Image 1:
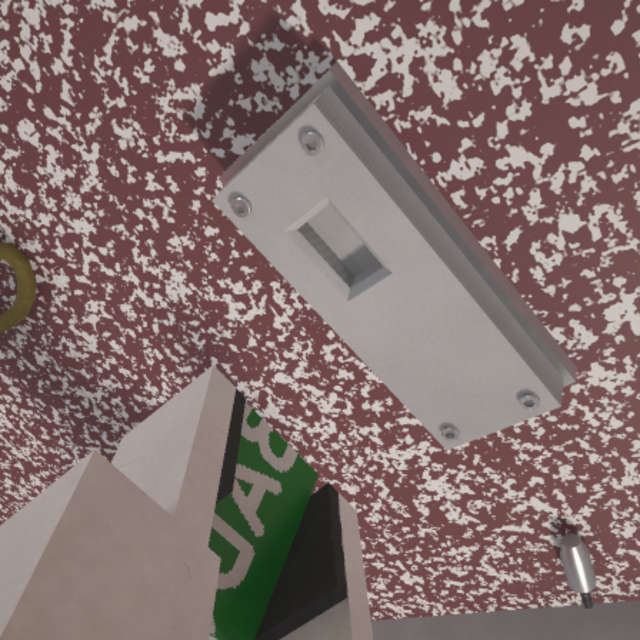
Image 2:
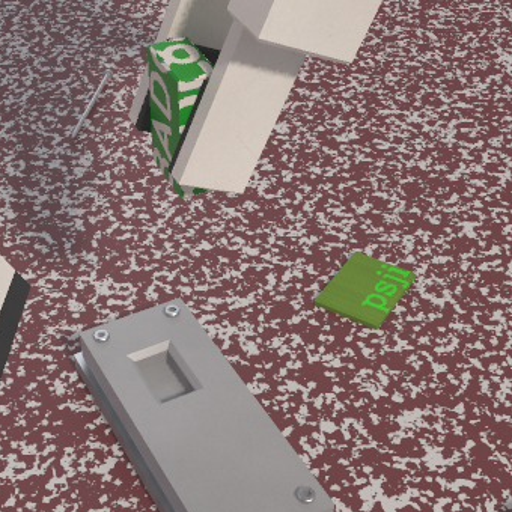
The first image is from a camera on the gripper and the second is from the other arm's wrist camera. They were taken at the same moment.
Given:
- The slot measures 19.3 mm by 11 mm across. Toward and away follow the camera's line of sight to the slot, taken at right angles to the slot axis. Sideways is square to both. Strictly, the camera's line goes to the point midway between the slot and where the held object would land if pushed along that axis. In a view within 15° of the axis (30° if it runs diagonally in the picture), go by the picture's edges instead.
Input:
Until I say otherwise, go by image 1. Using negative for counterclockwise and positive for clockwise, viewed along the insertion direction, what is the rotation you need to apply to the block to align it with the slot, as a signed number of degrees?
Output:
-3°
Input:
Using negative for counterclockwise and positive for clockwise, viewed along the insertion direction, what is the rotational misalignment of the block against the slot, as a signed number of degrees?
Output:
+3°
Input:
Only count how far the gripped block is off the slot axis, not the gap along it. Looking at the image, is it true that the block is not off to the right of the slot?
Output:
No
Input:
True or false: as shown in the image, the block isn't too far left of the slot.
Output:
True
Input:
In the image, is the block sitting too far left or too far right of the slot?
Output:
Right
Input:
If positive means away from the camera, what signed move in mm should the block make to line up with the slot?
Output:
+7.9 mm
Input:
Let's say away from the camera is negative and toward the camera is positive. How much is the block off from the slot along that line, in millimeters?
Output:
+7.9 mm
